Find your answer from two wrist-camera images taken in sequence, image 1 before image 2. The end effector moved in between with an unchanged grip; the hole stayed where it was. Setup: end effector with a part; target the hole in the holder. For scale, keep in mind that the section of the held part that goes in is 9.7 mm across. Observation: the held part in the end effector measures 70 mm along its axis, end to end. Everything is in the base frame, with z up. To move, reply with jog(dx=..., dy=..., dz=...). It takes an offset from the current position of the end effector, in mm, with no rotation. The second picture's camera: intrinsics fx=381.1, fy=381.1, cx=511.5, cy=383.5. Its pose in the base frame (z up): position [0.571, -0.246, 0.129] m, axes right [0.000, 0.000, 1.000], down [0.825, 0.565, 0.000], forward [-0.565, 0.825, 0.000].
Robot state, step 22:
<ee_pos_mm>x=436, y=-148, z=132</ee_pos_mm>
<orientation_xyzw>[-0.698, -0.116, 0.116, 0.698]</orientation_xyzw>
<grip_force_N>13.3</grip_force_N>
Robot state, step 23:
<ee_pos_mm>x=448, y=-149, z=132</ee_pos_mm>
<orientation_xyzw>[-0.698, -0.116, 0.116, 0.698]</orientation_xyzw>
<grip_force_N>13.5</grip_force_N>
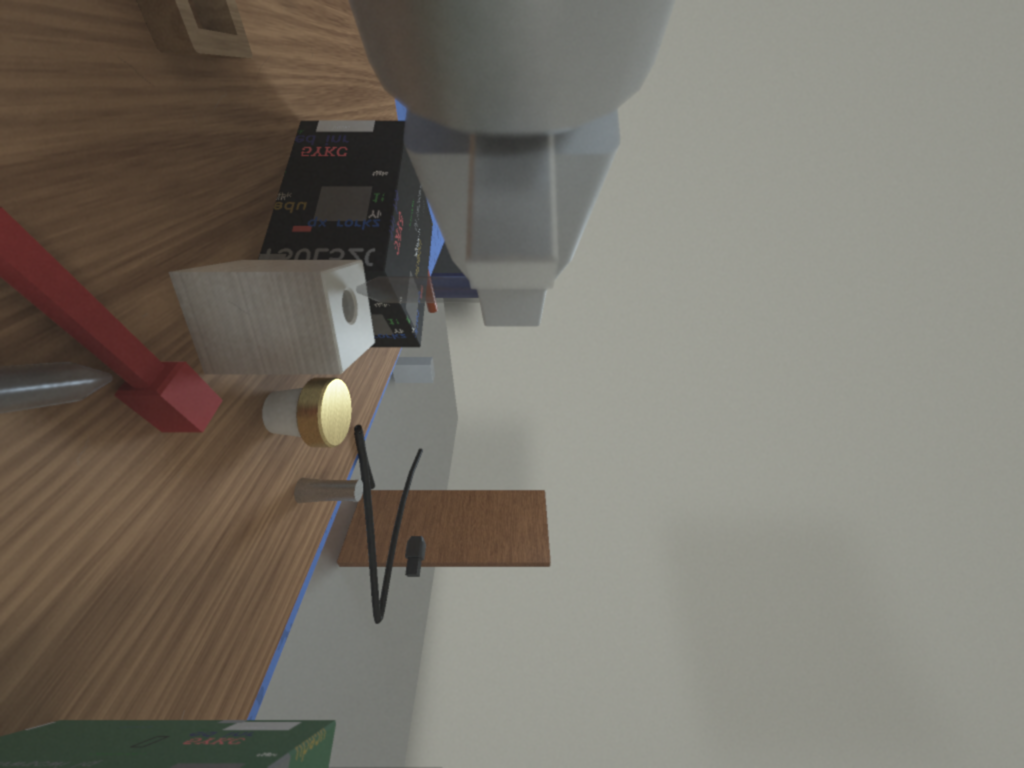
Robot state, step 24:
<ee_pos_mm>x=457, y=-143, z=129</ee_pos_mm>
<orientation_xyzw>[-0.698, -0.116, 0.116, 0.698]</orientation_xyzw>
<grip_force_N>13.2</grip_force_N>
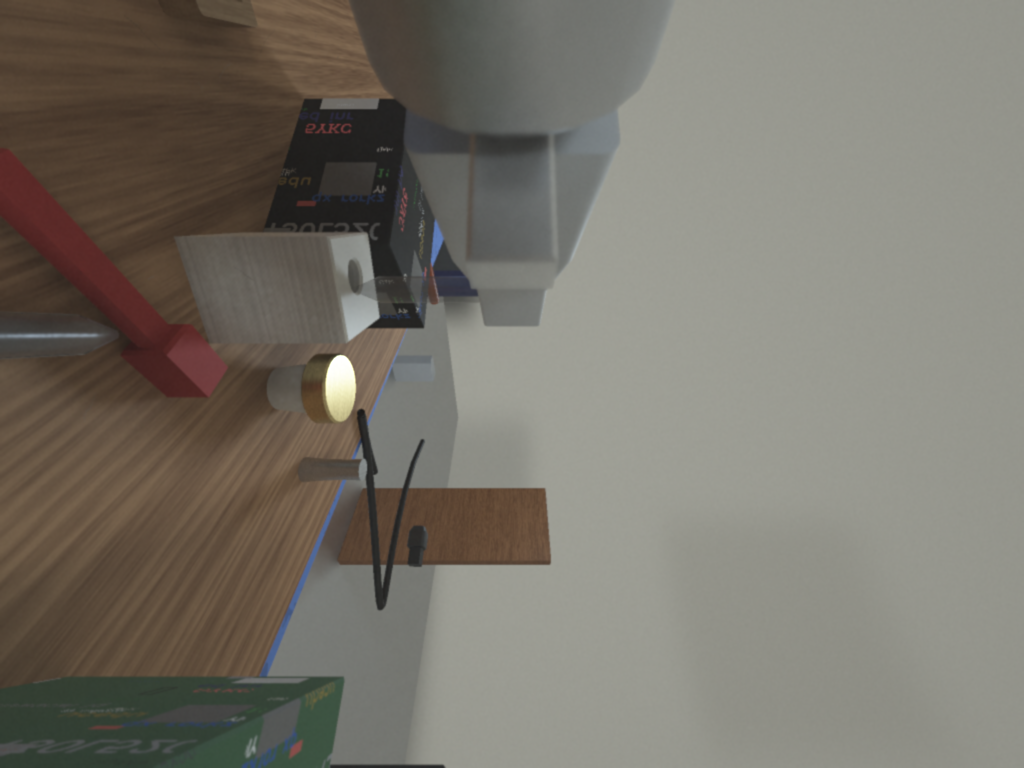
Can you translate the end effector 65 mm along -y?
jog(dx=0, dy=-65, dz=0)
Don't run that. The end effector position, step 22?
x=436, y=-148, z=132
